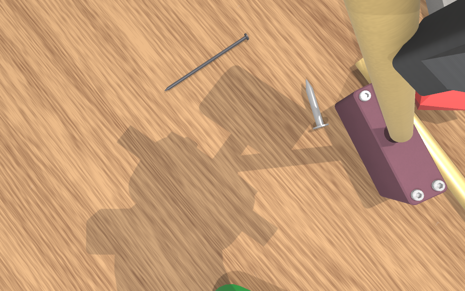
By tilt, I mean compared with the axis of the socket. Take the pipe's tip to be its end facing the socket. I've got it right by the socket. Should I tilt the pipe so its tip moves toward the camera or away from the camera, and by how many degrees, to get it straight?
Tip toward the camera, 30°

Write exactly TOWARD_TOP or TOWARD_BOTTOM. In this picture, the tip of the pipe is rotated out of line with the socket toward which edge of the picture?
TOWARD_BOTTOM
